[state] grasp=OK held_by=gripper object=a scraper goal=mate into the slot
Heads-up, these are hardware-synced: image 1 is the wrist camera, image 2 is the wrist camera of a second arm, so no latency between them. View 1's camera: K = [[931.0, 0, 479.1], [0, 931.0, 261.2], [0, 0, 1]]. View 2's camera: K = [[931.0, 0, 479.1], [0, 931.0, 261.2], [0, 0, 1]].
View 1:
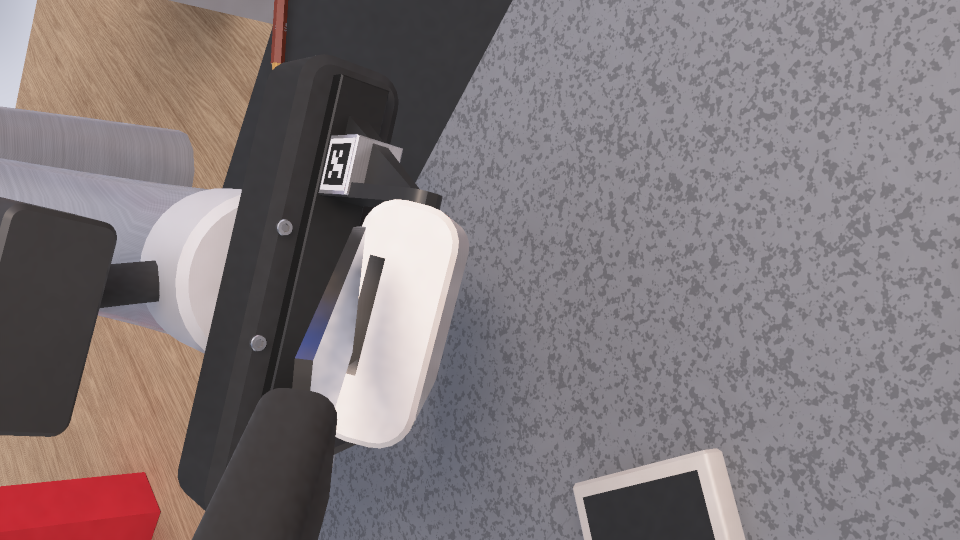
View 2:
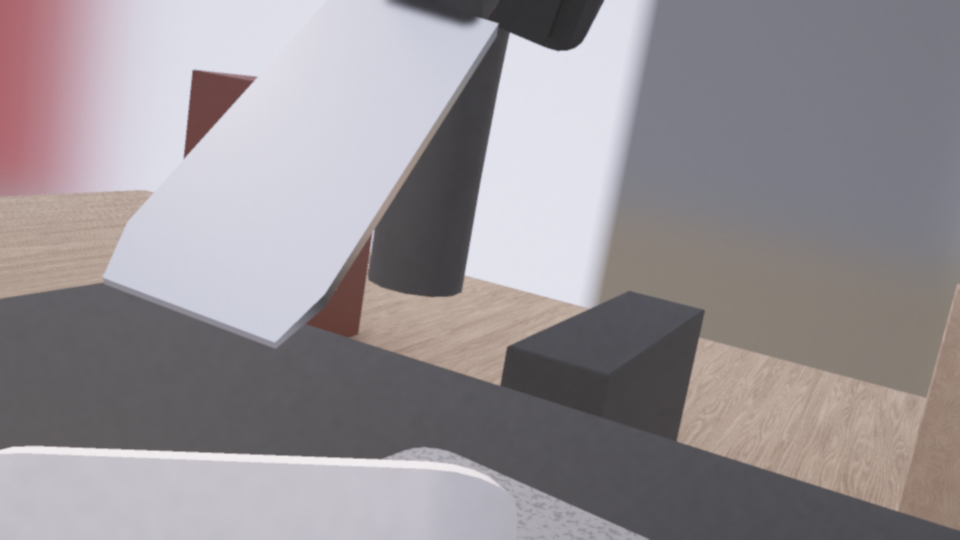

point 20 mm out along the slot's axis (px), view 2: [270, 307]
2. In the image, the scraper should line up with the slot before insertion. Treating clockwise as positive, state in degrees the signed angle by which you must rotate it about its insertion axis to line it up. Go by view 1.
+6°
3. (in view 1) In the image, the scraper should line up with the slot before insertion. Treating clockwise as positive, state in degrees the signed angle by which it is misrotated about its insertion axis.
-6°
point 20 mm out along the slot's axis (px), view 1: [348, 321]
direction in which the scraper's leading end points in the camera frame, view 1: [0.00, -0.32, 0.95]
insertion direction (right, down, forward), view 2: [-0.05, 0.79, -0.61]
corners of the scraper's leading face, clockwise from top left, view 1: [360, 226], [366, 226], [355, 327], [349, 326]
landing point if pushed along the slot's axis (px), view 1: [370, 275]
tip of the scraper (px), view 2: [188, 312]
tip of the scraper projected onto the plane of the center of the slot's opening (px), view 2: [143, 466]
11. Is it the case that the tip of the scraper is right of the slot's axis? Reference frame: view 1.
yes
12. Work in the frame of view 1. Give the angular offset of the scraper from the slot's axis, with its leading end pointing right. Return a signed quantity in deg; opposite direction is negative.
-1
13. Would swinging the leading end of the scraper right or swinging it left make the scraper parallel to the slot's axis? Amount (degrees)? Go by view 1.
right, 1°
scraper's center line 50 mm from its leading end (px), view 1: [318, 386]
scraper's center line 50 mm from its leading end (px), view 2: [373, 69]
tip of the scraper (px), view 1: [357, 277]
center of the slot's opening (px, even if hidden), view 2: [232, 471]
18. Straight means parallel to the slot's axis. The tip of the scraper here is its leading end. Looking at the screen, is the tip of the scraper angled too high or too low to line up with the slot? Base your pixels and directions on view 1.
Too high
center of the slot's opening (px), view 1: [362, 315]
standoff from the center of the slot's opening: 18.6 mm
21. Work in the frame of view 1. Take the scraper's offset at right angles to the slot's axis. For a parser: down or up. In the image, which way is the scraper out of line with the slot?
up
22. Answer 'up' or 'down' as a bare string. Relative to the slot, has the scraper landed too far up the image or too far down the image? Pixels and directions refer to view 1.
up
